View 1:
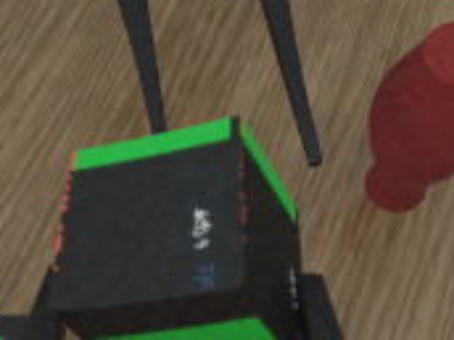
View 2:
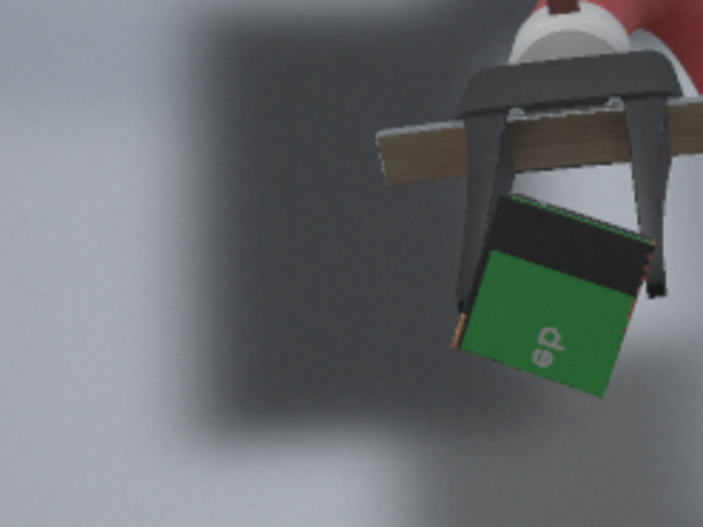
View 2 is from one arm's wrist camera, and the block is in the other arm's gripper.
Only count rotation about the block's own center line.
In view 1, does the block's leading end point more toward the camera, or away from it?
Away
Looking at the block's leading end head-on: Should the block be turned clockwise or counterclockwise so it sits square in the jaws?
Counterclockwise
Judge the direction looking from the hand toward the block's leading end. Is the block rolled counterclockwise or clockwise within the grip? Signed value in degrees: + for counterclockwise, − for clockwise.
+23.7
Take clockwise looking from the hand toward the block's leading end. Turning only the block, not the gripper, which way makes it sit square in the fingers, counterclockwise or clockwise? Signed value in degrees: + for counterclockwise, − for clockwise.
-23.7
